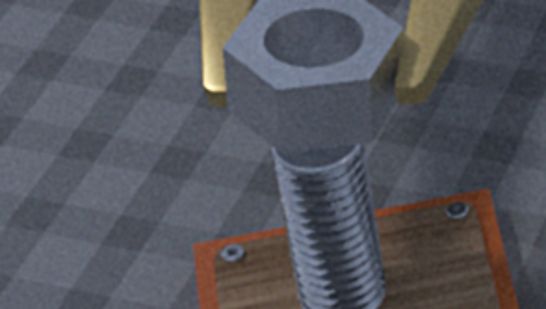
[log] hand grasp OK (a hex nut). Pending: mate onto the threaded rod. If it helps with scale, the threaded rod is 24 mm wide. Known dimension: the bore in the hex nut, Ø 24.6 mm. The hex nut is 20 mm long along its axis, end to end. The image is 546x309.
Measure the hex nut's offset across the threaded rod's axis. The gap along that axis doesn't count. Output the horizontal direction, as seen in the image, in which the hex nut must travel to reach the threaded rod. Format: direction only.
left
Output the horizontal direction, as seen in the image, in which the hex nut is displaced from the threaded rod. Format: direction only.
right
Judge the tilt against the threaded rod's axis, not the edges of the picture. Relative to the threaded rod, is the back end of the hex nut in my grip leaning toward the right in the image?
Yes
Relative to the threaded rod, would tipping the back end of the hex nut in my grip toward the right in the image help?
No
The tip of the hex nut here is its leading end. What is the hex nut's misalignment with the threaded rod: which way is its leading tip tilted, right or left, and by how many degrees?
Left, 5 degrees
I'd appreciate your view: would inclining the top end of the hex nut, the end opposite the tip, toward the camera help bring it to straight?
Yes
